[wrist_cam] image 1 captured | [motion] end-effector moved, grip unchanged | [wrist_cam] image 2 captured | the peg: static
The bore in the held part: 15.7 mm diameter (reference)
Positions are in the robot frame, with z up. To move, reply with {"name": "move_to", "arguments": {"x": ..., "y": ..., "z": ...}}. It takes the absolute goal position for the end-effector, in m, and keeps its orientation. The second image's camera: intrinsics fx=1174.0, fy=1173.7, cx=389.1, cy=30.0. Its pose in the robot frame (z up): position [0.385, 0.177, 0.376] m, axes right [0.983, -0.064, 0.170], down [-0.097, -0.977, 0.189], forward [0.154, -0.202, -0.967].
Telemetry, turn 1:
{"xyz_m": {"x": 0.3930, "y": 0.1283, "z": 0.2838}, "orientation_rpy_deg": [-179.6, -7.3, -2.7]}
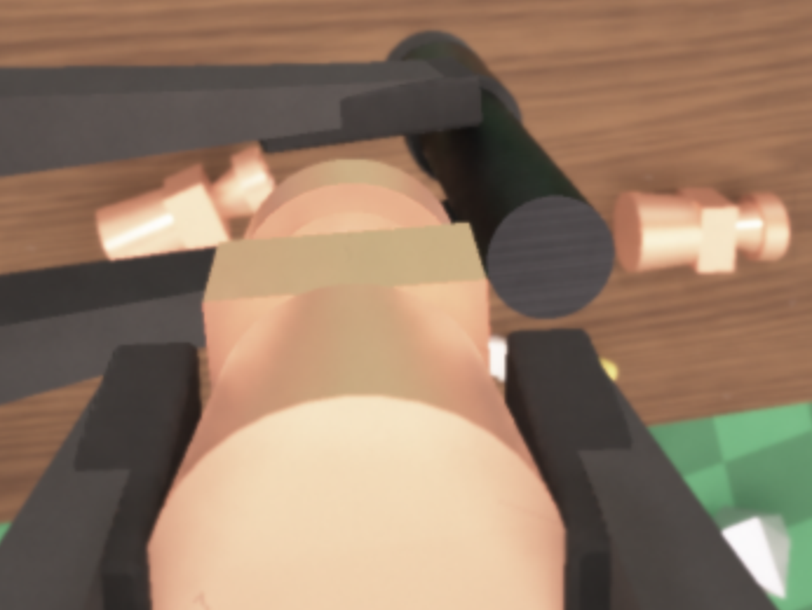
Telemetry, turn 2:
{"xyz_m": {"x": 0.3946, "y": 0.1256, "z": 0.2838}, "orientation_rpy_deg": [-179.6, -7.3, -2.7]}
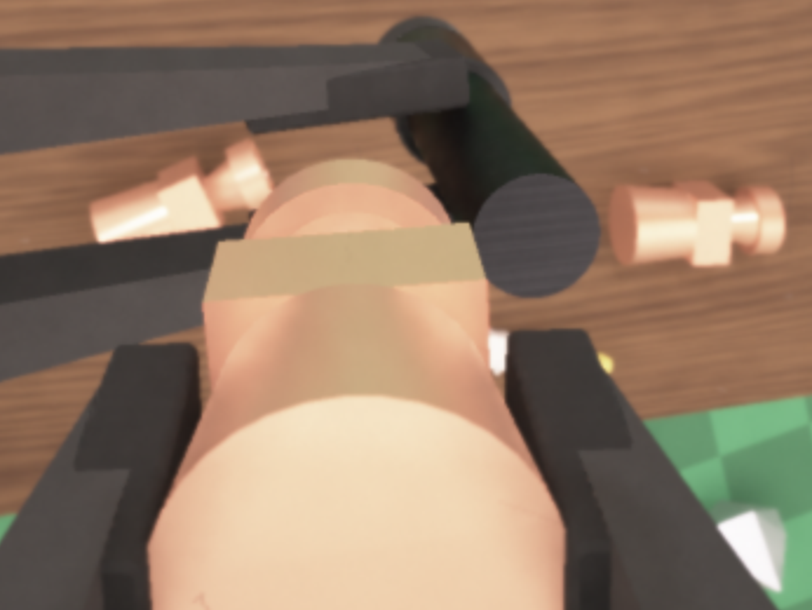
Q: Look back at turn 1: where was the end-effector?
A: {"x": 0.3930, "y": 0.1283, "z": 0.2838}
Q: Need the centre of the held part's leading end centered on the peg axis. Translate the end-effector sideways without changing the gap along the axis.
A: {"name": "move_to", "arguments": {"x": 0.4154, "y": 0.1256, "z": 0.2848}}
